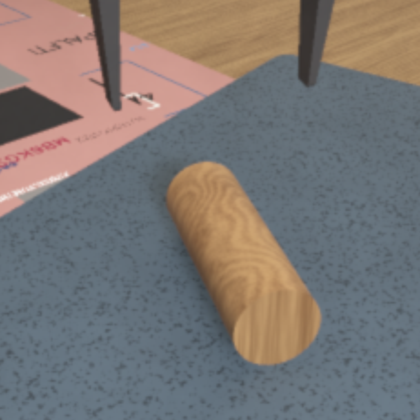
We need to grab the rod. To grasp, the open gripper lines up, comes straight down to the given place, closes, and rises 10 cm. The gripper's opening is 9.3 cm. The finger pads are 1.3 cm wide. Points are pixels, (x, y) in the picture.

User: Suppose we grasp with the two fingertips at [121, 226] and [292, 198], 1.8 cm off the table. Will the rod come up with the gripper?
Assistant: Yes.
